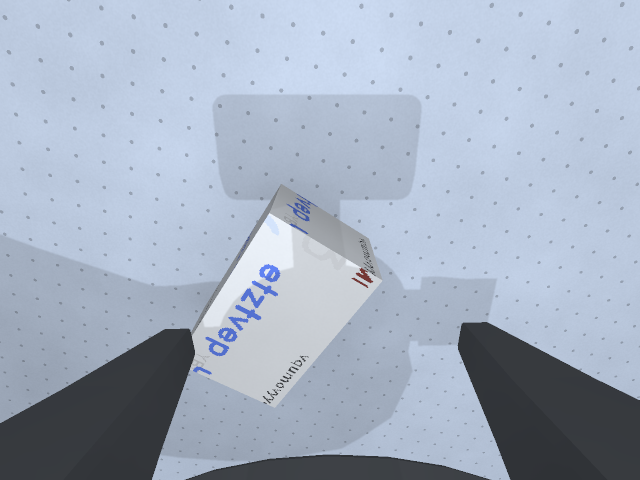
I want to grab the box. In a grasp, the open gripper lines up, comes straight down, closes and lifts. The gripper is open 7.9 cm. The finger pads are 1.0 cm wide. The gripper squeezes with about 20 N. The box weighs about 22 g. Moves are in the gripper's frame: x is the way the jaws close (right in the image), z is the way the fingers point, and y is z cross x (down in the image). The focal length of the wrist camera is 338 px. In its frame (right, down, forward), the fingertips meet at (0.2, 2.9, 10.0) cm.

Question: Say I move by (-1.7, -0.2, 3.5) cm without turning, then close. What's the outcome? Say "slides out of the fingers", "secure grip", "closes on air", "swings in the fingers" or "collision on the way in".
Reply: secure grip

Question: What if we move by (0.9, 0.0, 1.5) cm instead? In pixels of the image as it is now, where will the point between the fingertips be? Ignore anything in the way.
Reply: (351, 307)

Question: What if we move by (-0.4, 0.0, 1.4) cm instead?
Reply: (313, 310)

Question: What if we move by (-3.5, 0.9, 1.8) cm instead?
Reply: (226, 326)

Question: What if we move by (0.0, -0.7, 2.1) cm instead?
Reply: (324, 278)
